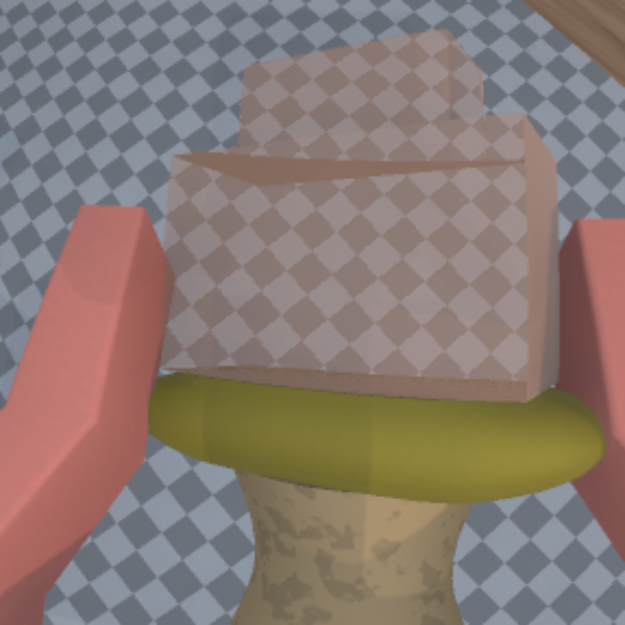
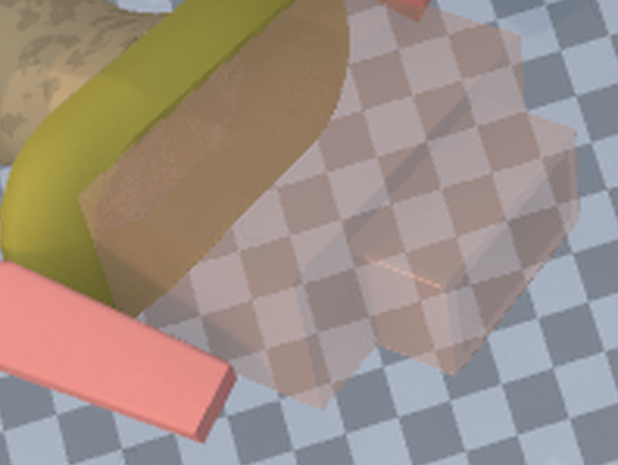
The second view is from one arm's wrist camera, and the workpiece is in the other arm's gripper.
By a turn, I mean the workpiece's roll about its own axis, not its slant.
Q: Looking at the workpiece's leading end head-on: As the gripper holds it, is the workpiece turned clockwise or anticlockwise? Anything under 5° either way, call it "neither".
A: Clockwise

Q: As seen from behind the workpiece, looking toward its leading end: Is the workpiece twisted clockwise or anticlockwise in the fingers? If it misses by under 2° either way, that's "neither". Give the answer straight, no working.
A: Anticlockwise

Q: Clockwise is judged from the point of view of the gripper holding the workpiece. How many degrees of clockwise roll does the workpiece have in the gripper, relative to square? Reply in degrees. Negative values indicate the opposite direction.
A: -27.0

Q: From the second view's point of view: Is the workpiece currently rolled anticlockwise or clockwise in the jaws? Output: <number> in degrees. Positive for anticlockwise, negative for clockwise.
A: -27.0
